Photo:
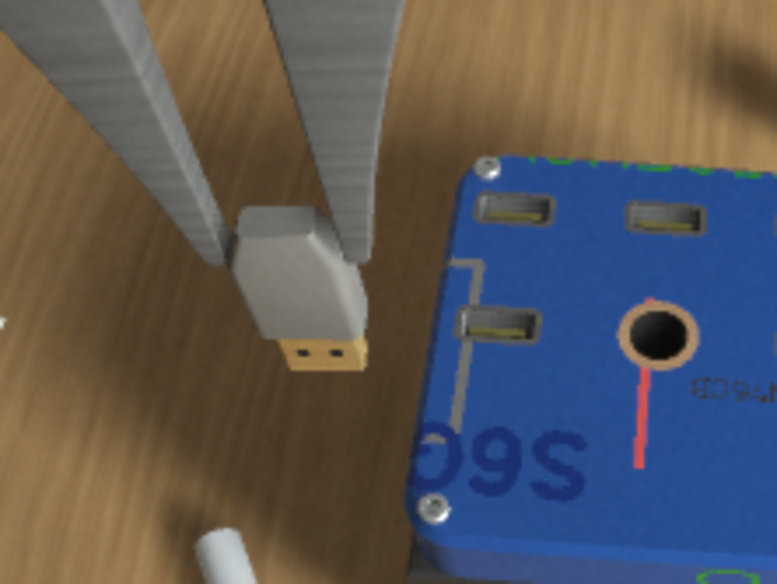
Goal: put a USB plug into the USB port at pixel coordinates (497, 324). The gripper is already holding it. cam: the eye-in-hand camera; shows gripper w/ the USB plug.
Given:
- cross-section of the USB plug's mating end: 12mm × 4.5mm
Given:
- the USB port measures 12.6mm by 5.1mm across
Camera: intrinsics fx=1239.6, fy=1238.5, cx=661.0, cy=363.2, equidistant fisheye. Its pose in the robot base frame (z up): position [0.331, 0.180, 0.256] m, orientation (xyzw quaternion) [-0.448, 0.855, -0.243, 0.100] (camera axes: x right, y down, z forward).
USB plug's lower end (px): (328, 358)
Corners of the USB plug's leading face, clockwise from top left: (293, 345), (367, 346), (364, 371), (290, 370)
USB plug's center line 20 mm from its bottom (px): (301, 289)
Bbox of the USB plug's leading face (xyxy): [290, 345, 367, 371]
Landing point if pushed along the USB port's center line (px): (345, 405)
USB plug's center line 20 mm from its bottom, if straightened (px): (303, 286)
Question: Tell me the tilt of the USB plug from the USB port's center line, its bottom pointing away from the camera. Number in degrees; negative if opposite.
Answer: +1
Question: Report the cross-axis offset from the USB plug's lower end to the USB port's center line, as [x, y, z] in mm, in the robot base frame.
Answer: [-0.7, -29.5, 0.0]
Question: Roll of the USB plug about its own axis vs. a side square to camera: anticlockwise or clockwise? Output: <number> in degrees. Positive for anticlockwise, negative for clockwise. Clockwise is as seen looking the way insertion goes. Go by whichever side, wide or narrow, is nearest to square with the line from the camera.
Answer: -26
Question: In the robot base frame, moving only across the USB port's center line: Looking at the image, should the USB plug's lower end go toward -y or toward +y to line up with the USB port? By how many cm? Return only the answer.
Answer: 3.0 cm -y
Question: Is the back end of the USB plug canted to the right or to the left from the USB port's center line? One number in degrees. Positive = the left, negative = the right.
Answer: +1
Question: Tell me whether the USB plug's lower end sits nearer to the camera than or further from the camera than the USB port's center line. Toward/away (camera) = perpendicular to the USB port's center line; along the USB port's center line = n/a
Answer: Nearer
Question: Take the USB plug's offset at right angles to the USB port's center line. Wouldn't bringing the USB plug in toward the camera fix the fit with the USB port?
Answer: No
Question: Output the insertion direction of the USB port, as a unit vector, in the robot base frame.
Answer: [0.00, 0.00, -1.00]
